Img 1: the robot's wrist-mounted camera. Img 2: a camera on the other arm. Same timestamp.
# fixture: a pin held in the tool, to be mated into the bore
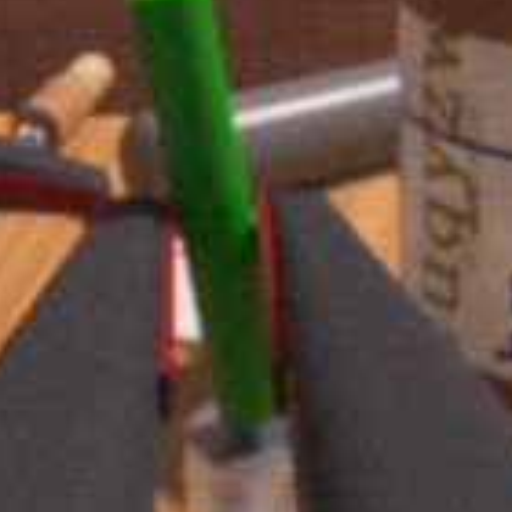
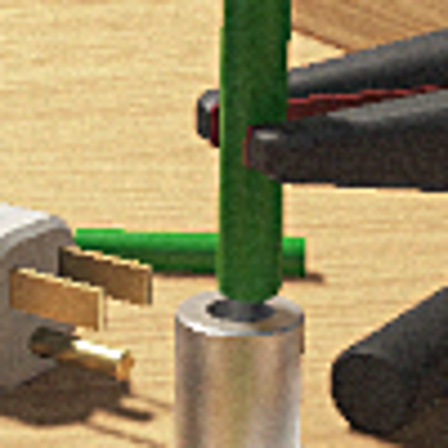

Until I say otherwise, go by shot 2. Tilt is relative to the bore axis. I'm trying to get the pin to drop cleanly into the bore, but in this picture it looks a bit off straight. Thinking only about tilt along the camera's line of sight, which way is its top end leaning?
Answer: Toward the camera
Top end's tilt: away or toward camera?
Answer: toward
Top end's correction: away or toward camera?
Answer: away
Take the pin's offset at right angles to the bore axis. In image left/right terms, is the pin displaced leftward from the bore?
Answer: No
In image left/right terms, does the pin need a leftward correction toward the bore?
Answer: Yes
